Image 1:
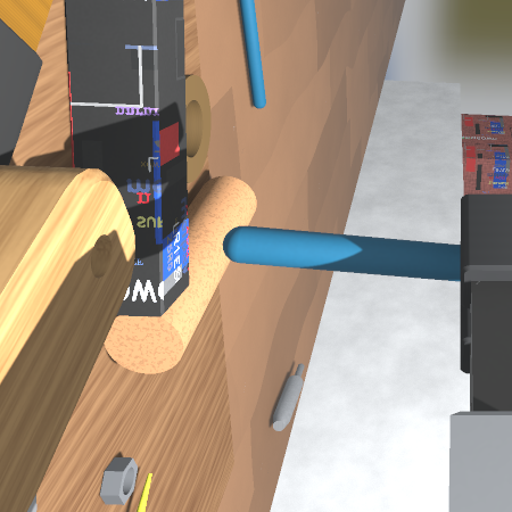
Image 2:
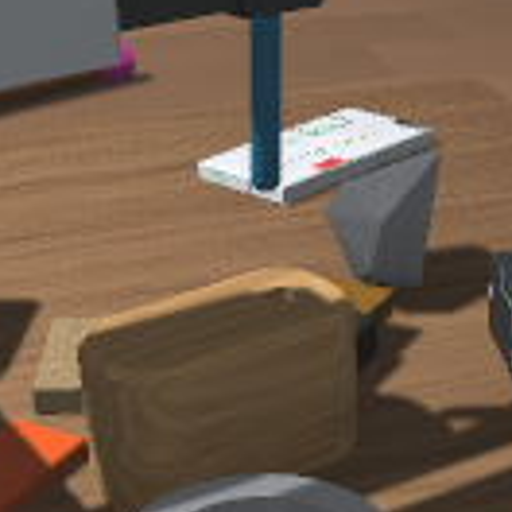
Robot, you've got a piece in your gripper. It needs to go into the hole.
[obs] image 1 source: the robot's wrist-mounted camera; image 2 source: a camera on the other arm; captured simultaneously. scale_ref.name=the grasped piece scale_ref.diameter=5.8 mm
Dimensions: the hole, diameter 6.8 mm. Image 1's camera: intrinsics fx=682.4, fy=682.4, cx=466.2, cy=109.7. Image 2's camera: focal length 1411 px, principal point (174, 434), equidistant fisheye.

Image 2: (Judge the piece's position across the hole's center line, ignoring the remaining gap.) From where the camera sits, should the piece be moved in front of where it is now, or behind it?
in front

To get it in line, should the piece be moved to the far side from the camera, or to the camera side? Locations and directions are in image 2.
To the camera side, 3.5 mm.

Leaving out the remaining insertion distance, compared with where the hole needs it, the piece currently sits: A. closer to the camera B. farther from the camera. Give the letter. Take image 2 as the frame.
B

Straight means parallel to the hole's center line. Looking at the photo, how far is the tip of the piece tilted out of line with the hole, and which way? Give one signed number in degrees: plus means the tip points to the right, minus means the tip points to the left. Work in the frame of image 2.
-3°

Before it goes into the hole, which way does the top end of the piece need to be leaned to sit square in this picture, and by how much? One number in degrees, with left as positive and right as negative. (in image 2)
3°

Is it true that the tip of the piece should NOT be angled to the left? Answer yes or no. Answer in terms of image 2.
yes

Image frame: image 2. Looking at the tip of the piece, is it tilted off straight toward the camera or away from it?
Away

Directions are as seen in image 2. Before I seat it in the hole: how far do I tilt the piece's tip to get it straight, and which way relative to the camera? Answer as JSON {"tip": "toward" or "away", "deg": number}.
{"tip": "toward", "deg": 4}

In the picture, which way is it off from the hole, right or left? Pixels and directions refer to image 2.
left

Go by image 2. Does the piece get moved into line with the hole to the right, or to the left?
right
